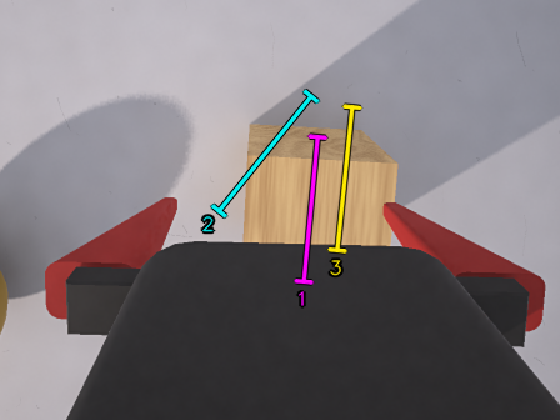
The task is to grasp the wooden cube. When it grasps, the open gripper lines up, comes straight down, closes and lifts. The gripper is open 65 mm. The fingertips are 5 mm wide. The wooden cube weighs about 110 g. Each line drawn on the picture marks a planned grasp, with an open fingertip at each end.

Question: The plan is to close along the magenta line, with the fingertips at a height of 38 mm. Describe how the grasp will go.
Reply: It's held firmly, and lifts cleanly.
